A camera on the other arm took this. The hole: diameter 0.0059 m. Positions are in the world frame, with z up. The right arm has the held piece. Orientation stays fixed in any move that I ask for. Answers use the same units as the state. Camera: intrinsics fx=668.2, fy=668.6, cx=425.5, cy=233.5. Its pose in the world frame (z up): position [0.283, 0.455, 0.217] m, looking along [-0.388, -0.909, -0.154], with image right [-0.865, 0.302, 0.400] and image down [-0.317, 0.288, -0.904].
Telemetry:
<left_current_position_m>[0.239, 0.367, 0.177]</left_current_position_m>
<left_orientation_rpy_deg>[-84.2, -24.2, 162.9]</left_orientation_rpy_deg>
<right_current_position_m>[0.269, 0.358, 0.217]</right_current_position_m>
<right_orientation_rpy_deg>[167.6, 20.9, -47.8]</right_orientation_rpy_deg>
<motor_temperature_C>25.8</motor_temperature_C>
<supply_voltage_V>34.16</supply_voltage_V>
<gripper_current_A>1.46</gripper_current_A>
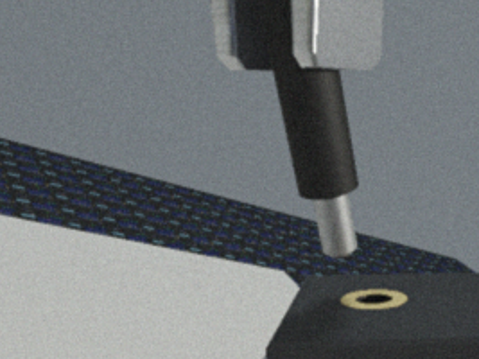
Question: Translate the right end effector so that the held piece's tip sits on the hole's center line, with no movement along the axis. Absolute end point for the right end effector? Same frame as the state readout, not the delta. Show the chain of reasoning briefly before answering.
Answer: Now at [0.269, 0.358, 0.217]
Move by [-0.004, 0.005, 0.002]
x: 0.269 - 0.004 = 0.265
y: 0.358 + 0.005 = 0.363
z: 0.217 + 0.002 = 0.219
So: [0.265, 0.363, 0.219]
